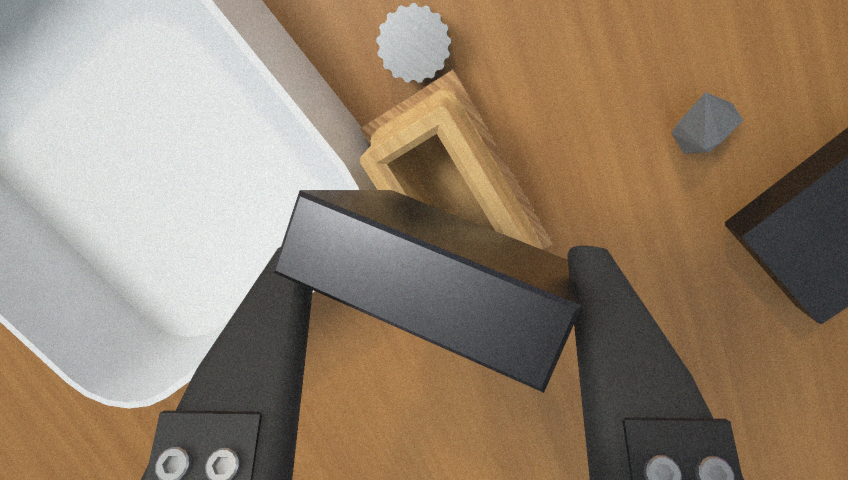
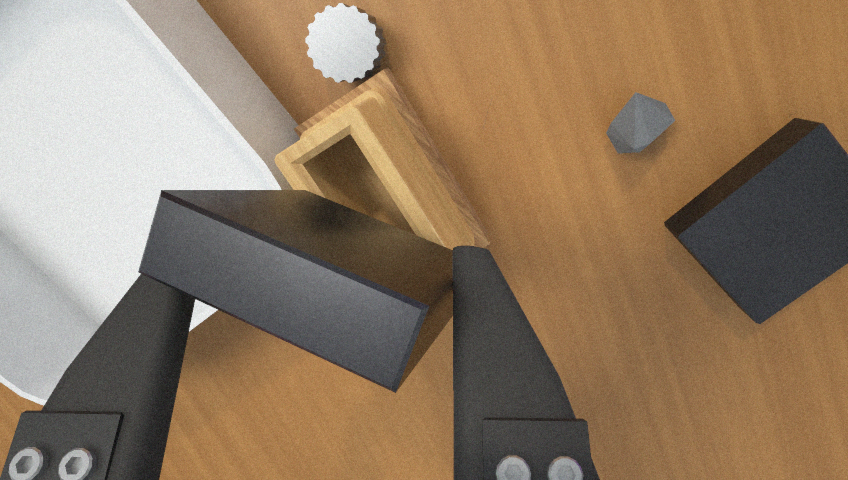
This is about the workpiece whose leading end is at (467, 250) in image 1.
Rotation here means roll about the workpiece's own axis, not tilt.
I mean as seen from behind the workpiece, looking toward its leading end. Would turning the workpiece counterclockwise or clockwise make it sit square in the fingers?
Counterclockwise
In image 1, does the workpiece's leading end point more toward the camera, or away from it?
Away
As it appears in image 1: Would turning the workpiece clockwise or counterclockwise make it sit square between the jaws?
Counterclockwise
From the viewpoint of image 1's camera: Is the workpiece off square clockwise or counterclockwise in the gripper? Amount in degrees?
21° clockwise
